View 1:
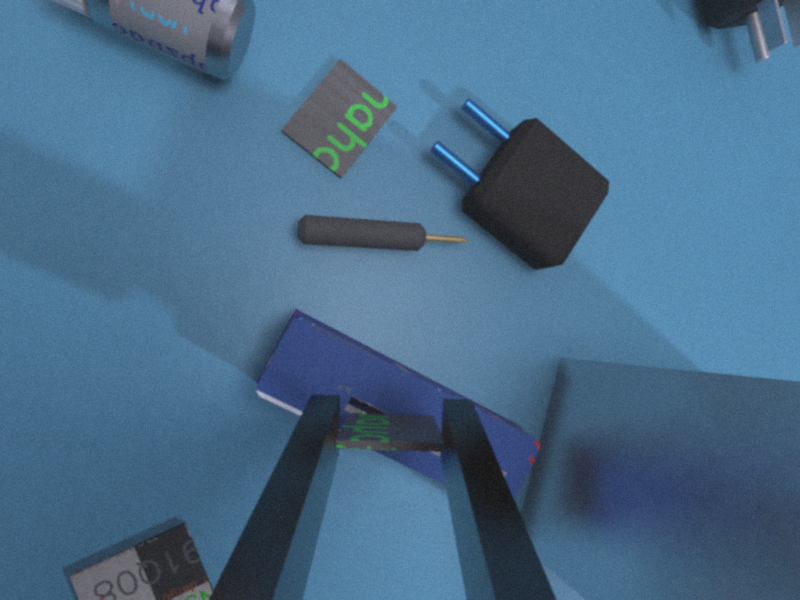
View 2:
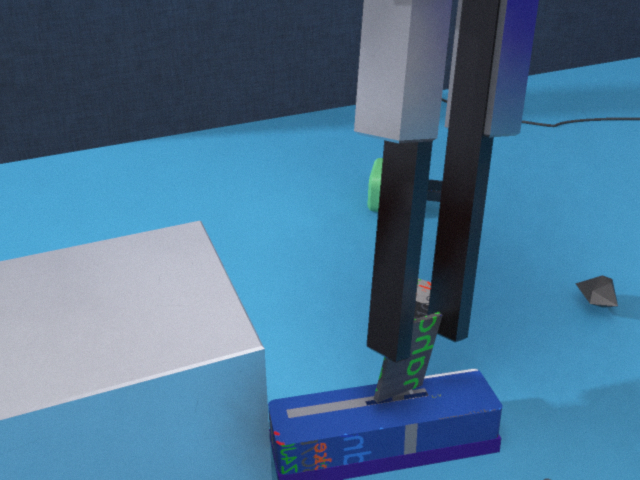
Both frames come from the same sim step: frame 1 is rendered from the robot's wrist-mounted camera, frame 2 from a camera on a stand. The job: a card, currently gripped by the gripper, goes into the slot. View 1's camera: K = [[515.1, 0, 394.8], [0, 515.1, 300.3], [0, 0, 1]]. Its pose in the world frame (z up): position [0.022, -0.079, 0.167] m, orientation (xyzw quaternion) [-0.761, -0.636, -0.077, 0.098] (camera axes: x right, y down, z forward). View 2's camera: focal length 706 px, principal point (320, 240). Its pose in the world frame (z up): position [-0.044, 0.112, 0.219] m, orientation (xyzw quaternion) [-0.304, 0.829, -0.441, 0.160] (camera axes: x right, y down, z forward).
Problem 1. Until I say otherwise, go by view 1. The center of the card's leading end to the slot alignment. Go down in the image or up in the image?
down

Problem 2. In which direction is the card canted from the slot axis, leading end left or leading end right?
right

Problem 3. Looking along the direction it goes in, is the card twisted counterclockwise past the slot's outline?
Yes.

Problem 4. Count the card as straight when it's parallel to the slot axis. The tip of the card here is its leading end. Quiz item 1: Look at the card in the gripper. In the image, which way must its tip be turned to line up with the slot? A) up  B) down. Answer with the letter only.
A

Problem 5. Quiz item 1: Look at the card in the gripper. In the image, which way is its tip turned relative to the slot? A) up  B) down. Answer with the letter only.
B
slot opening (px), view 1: (386, 418)
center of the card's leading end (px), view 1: (390, 417)
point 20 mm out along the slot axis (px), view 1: (400, 439)
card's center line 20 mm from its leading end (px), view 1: (390, 433)
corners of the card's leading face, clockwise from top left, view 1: (348, 412), (433, 415), (433, 422), (348, 420)
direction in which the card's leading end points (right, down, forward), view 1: [0.00, 0.03, 1.00]
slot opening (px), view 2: (397, 398)
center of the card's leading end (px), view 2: (398, 392)
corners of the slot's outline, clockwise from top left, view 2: (365, 401), (426, 391), (428, 395), (366, 405)
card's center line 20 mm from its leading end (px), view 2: (410, 348)
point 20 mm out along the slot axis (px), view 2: (398, 355)
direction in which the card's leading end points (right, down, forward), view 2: [-0.18, 0.90, 0.41]
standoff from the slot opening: 3.8 mm
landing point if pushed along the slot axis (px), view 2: (397, 400)
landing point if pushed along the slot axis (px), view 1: (388, 414)
